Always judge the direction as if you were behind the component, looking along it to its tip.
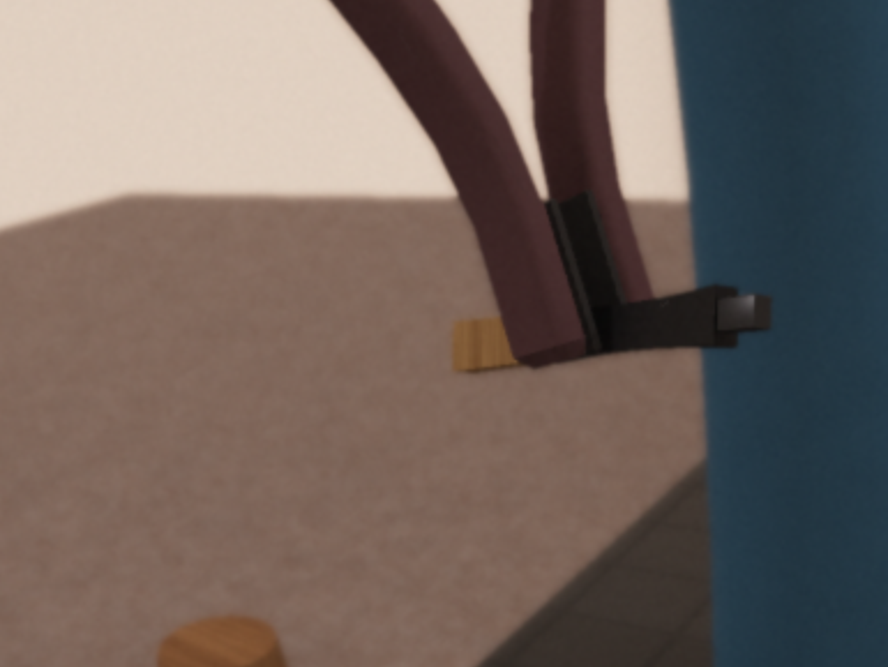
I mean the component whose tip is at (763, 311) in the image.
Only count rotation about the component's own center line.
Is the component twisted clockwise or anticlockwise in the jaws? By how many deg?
anticlockwise, 18.5 deg
